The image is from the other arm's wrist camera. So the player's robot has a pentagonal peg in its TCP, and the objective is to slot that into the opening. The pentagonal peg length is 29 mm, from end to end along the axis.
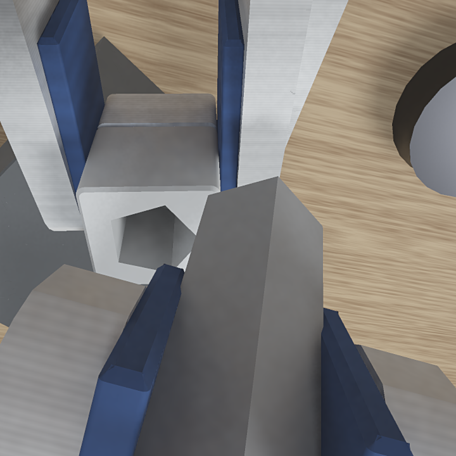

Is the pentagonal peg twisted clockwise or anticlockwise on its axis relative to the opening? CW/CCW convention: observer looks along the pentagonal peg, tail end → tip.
Anticlockwise

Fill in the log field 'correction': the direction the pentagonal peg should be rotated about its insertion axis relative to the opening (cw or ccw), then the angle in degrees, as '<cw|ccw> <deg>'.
cw 6

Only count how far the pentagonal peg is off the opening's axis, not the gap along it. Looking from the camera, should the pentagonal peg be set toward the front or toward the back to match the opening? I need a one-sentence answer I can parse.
It should be set toward the back.

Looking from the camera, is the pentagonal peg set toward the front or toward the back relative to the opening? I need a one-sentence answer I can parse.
It is set toward the front.

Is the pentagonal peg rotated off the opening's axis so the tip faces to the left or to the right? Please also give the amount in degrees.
Right, 11 deg

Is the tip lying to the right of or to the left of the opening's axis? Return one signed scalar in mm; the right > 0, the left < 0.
+10.2

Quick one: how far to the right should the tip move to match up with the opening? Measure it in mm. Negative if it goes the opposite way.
-10.2

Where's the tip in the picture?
(261, 222)

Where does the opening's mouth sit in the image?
(153, 241)

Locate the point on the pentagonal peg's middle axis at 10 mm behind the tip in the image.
(247, 315)

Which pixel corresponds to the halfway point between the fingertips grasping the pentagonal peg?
(255, 331)

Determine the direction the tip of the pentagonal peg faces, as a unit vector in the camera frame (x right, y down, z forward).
[0.14, -0.63, 0.76]

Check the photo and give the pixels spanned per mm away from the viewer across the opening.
6.5

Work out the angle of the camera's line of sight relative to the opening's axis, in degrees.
42 deg

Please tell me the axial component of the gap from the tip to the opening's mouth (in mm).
11.7 mm

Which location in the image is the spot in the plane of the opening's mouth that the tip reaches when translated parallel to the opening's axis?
(250, 147)
